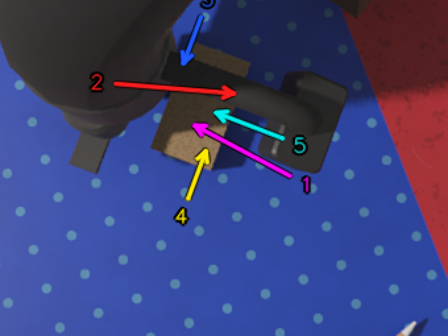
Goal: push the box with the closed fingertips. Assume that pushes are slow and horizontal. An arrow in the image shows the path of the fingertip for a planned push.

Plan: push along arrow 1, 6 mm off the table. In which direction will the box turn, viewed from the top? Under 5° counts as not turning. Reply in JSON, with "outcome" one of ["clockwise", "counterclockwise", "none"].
{"outcome": "clockwise"}

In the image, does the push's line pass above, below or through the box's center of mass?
Below it

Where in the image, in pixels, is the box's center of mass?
[200, 106]

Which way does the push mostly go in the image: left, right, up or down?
left

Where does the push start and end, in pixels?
From [290, 176] to [194, 125]
